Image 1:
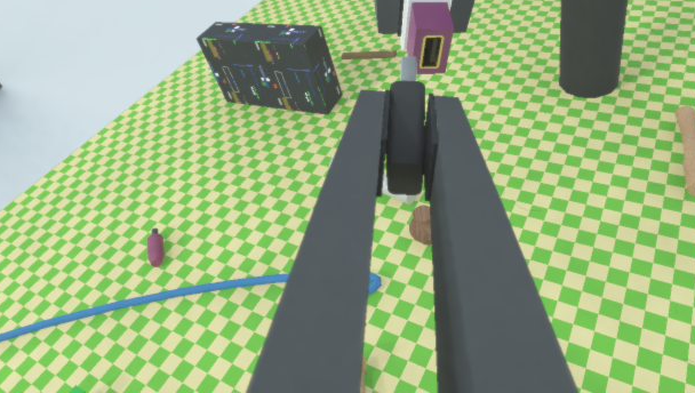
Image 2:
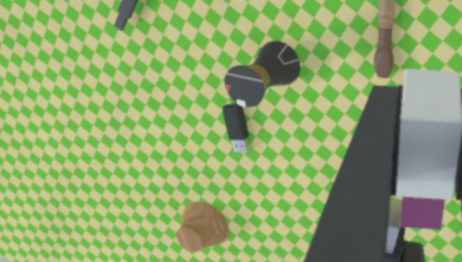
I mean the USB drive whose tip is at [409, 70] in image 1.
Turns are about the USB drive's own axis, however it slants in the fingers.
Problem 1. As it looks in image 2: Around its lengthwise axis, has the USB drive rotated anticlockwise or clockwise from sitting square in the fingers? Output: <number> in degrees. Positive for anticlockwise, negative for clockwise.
-5.4
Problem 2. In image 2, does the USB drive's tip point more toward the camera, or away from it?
toward
